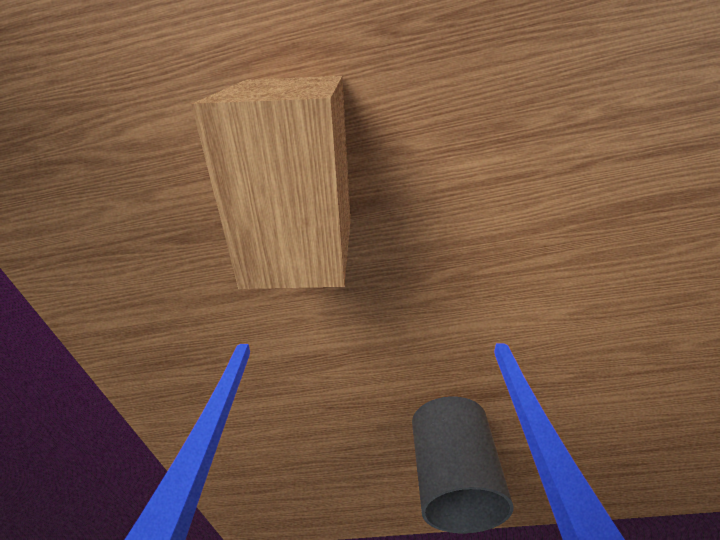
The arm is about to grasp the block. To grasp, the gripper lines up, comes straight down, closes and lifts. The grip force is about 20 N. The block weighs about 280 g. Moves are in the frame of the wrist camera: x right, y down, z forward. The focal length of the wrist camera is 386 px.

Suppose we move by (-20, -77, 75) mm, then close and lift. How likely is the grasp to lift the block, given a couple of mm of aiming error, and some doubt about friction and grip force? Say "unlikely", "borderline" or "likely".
unlikely
